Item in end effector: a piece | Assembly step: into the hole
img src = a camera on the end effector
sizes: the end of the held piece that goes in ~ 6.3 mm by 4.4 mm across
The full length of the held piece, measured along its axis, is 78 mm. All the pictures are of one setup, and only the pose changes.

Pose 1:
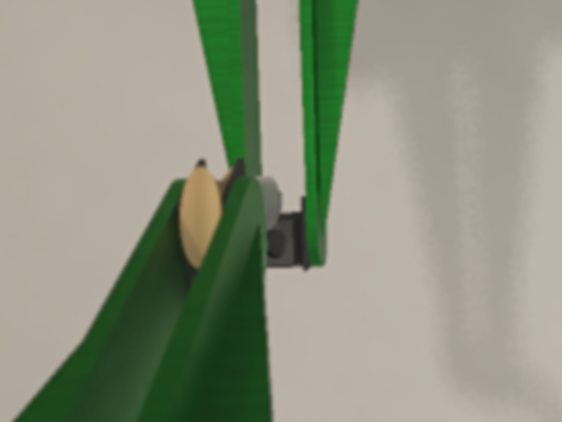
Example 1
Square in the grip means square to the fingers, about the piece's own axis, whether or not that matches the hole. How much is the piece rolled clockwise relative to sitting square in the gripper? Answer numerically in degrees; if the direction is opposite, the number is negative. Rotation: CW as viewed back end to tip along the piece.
2

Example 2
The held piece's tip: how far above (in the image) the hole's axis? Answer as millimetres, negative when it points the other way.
10

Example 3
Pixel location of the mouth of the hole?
(274, 243)

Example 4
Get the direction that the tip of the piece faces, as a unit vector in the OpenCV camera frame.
[-0.04, 0.01, 1.00]

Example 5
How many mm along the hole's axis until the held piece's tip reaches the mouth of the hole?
Hard to tell when looking along the axis: probably 0 to 9 mm. A look from the side would settle it.

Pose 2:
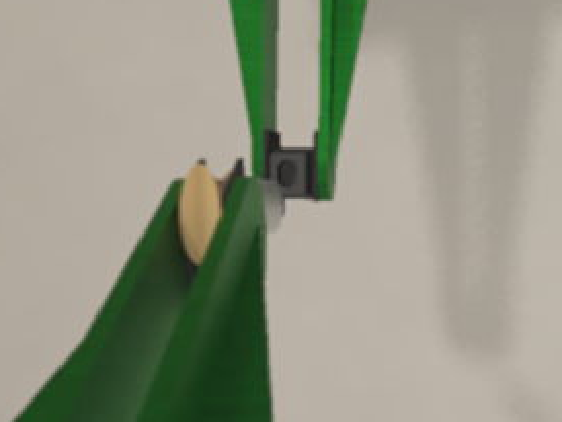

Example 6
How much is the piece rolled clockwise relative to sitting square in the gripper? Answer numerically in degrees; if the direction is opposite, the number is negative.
0

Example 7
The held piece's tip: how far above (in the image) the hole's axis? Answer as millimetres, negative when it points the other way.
-8

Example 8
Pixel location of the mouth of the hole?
(287, 173)

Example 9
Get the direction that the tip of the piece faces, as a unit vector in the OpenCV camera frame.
[-0.03, 0.03, 1.00]

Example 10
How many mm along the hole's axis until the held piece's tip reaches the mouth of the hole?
Hard to tell when looking along the axis: probably 0 to 20 mm. A look from the side would settle it.

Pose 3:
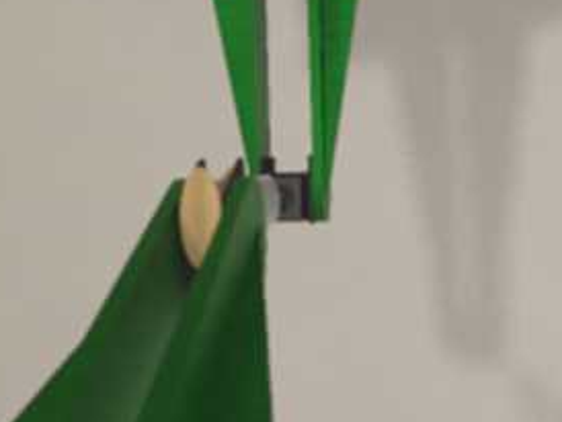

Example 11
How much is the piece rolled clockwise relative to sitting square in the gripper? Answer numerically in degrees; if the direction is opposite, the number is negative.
0

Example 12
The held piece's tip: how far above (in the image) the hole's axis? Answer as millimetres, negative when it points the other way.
0

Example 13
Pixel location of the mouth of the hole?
(283, 198)

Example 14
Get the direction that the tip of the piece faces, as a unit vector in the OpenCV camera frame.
[-0.04, 0.00, 1.00]

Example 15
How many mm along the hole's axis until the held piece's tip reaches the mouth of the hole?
Hard to tell when looking along the axis: probably 2 to 30 mm. A look from the side would settle it.

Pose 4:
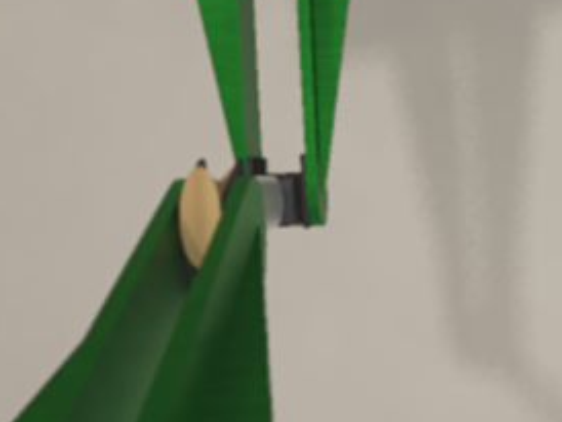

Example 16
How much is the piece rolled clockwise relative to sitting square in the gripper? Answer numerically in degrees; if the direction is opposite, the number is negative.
0

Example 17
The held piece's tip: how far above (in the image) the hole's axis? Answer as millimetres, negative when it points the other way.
0

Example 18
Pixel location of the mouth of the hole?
(275, 201)

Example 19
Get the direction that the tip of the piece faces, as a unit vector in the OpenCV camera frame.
[-0.03, 0.01, 1.00]

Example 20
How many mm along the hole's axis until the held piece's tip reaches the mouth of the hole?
Hard to tell when looking along the axis: probably 0 to 8 mm. A look from the side would settle it.
